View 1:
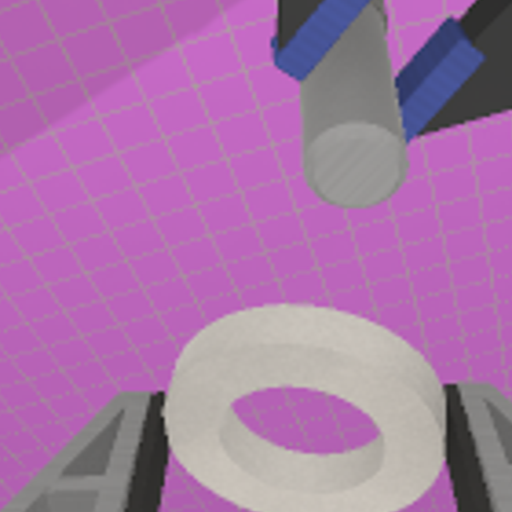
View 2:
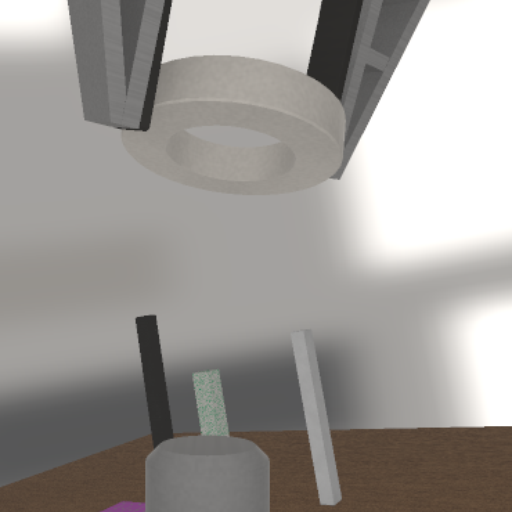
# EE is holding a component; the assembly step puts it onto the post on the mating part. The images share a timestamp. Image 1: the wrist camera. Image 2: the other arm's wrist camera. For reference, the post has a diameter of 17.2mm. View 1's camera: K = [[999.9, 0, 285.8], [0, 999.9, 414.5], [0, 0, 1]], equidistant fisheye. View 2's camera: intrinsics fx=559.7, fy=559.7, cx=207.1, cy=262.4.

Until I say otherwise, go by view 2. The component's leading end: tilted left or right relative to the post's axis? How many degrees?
Left, 7°
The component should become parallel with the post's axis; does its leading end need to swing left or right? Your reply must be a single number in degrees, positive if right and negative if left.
7
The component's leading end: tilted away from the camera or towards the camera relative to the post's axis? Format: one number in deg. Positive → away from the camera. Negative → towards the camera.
-6
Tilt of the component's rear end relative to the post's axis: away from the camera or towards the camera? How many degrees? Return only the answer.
Away, 6°
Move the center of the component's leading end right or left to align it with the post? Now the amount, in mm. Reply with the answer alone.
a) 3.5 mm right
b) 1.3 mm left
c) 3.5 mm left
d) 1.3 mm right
c
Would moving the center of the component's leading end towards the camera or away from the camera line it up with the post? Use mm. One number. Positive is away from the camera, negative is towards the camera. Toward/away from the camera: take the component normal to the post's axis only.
-9.3
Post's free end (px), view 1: [356, 173]
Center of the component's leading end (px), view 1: [309, 403]
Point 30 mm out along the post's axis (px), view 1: [369, 300]
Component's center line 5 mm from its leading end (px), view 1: [303, 432]
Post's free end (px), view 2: [207, 444]
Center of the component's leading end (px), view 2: [230, 156]
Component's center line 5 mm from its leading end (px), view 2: [233, 128]
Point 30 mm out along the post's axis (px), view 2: [207, 232]
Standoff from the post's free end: 44.3 mm
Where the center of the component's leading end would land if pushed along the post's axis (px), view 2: [231, 432]
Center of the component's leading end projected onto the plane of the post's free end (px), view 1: [302, 199]
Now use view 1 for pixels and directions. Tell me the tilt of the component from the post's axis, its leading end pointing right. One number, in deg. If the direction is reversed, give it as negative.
10
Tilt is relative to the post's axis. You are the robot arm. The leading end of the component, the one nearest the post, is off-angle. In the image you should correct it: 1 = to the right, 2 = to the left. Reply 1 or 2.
2
